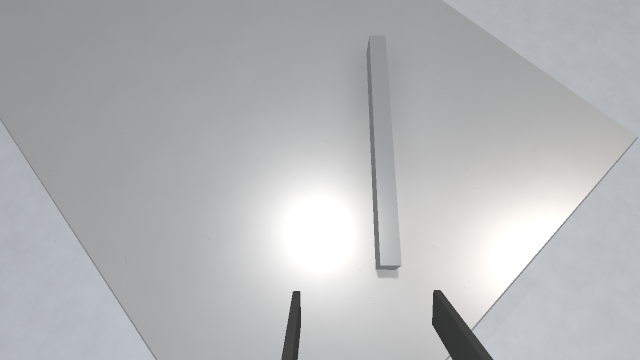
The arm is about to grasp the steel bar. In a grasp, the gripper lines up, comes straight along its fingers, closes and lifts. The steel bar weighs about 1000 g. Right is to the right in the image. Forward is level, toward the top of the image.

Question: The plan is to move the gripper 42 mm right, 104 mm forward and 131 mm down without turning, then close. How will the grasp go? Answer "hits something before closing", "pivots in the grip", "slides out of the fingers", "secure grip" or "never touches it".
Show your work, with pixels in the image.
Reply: Open fingertips: (355, 194) and (421, 193)
Their height above the table: 27 mm
Way in: clear.
The fingers overlap it by 5 mm from their tips.
Width at the pads: 18 mm
Once gripped, the pads press on it head-on.
Weight: about 1000 g
Center of mass: (381, 140)
That's more twist than the pads can resist.
Answer: pivots in the grip
